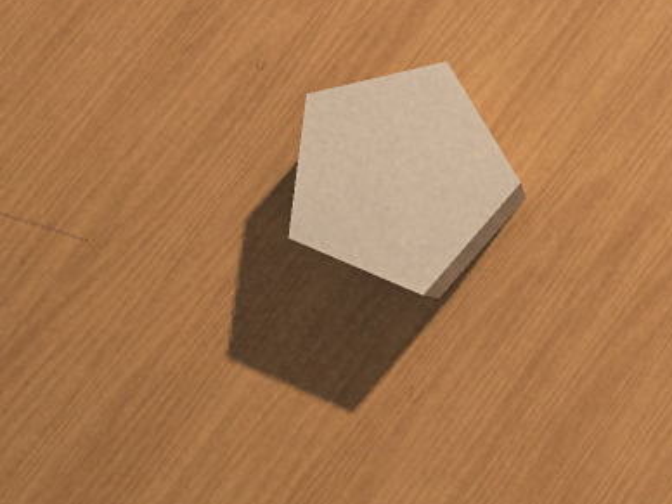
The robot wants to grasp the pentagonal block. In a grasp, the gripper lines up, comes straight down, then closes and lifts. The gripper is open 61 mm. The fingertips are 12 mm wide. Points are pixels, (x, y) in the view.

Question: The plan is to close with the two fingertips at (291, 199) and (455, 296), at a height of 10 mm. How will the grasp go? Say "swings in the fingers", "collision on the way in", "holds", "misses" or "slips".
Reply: holds
